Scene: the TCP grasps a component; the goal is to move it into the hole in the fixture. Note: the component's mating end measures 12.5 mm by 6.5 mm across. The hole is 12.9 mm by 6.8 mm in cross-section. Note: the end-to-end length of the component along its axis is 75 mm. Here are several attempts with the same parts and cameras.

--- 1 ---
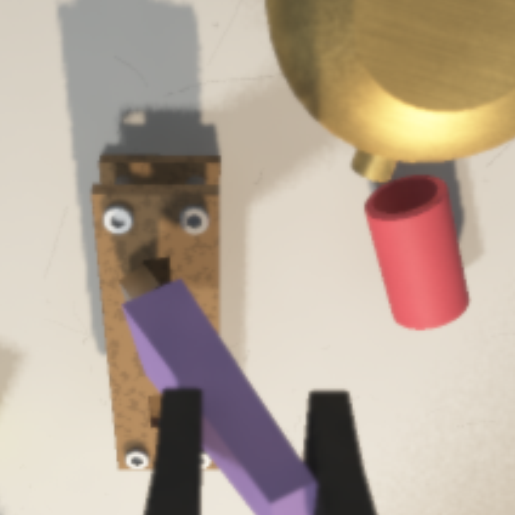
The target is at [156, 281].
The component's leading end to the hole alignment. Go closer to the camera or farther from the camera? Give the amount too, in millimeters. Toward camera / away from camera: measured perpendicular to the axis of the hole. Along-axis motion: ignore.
1.3 mm closer
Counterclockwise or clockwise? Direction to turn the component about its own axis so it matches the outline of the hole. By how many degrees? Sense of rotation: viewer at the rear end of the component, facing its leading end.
12° clockwise
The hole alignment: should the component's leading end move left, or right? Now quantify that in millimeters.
3.9 mm right
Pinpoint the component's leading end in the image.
[137, 291]
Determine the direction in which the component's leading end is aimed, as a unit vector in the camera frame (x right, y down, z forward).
[-0.43, -0.57, 0.70]
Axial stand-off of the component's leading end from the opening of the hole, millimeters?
3.3 mm

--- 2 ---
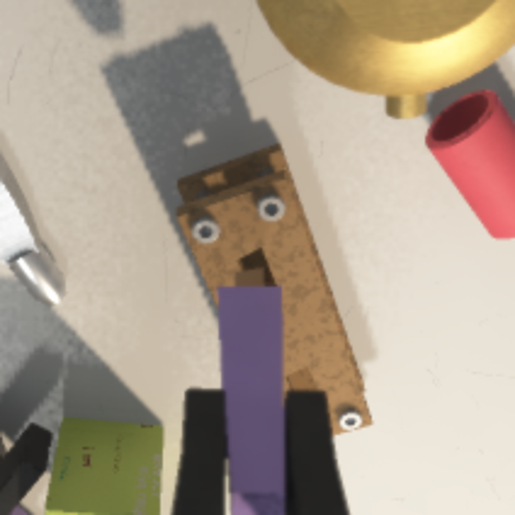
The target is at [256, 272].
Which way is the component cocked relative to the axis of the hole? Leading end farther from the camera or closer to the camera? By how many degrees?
3° farther
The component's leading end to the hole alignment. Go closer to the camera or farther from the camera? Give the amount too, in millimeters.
4.6 mm farther
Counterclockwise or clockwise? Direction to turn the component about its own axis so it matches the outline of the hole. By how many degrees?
19° counterclockwise
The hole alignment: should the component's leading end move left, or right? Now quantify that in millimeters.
2.3 mm right
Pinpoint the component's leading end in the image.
[248, 291]
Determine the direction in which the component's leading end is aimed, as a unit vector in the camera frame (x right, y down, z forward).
[0.00, -0.59, 0.81]
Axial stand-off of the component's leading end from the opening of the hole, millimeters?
15.3 mm

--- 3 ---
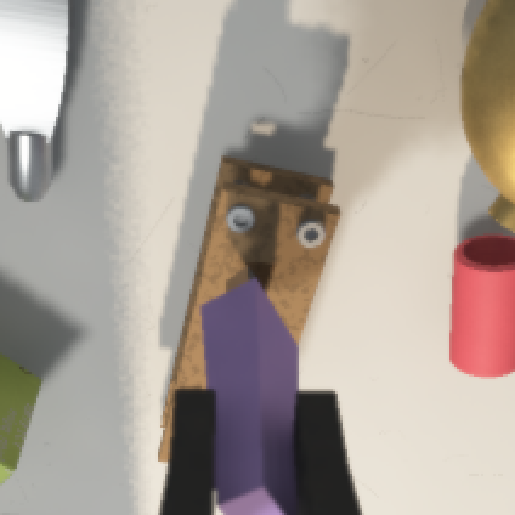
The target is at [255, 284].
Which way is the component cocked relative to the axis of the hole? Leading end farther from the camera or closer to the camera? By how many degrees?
0°
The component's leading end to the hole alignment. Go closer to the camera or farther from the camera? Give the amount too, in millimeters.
1.1 mm farther
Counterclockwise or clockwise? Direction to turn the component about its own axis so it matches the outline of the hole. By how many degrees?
43° clockwise
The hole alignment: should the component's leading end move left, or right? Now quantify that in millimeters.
1.6 mm right
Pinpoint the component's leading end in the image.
[248, 291]
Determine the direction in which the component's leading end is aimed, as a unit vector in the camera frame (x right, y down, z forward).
[0.00, -0.59, 0.81]
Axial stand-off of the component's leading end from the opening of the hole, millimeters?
5.0 mm

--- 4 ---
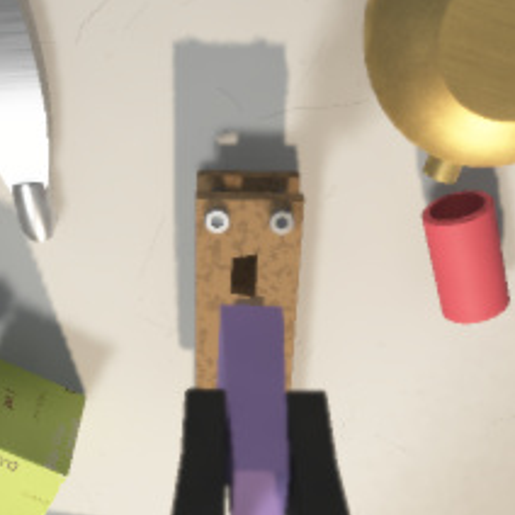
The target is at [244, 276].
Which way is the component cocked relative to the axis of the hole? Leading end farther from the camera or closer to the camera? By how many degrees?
7° farther
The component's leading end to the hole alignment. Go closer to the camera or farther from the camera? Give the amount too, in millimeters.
3.3 mm farther
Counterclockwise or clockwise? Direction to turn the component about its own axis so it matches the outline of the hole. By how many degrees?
2° counterclockwise
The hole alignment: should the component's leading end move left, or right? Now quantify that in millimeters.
0.4 mm left
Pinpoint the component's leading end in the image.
[247, 319]
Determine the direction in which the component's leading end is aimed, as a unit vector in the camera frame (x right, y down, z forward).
[-0.01, -0.47, 0.88]
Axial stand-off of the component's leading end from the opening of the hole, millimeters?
29.1 mm

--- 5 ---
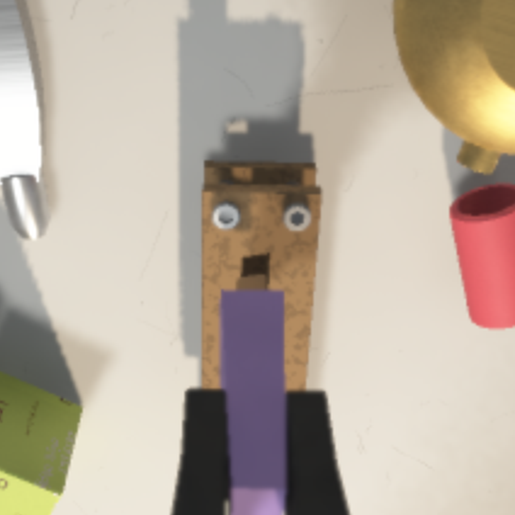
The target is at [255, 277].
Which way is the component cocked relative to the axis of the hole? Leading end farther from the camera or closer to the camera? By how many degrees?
0°
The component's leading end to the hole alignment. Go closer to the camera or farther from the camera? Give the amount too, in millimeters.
0.3 mm farther
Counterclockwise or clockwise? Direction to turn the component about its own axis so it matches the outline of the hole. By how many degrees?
0°
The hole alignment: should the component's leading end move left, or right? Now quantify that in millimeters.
1.5 mm right
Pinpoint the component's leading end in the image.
[249, 296]
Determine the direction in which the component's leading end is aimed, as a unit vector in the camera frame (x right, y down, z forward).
[0.00, -0.57, 0.82]
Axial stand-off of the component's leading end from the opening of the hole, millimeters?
10.5 mm

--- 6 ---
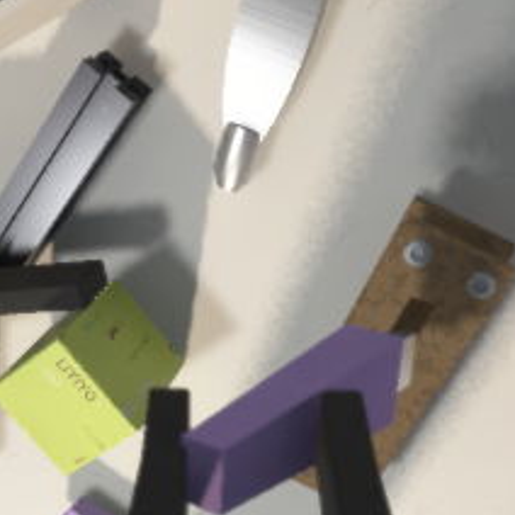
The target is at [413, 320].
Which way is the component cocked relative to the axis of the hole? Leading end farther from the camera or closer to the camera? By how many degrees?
6° farther
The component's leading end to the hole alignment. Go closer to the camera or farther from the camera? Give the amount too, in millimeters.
1.7 mm closer
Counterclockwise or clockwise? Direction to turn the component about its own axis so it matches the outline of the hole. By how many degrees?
23° clockwise
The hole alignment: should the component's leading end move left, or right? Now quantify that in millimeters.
1.1 mm right
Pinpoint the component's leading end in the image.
[400, 354]
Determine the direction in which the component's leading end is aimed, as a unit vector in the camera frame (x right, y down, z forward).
[0.58, -0.30, 0.76]
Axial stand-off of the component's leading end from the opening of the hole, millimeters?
15.2 mm

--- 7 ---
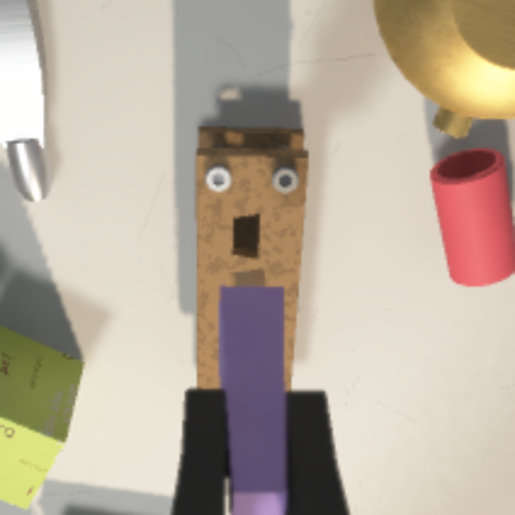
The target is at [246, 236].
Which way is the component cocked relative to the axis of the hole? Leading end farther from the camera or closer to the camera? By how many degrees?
0°
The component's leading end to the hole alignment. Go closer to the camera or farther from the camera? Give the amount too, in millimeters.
0.0 mm
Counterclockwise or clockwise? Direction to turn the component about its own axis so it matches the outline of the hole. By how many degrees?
0°
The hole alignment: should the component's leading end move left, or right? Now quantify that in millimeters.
0.0 mm
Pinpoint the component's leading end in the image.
[248, 291]
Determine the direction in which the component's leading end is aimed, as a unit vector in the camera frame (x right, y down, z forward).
[0.00, -0.59, 0.81]
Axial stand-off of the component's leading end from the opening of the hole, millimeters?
28.2 mm

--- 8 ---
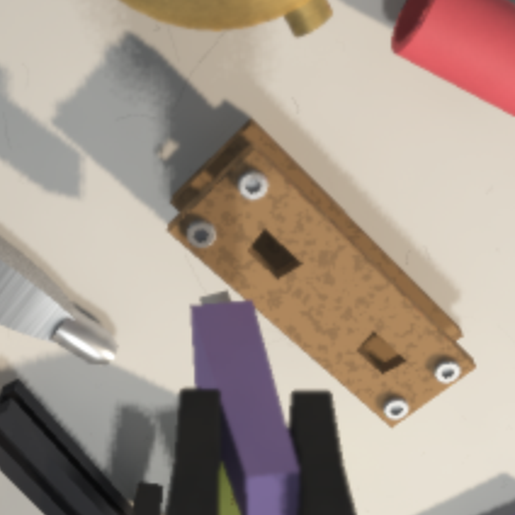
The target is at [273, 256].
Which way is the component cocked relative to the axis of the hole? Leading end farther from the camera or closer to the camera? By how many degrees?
7° farther
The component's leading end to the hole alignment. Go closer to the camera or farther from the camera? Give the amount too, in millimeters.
11.9 mm closer
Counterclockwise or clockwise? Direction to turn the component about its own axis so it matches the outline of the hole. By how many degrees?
44° counterclockwise
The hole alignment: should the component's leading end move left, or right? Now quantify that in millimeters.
14.0 mm right
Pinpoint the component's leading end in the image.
[214, 315]
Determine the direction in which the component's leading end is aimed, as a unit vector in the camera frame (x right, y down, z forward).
[-0.14, -0.49, 0.86]
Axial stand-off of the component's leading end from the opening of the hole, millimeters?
5.6 mm
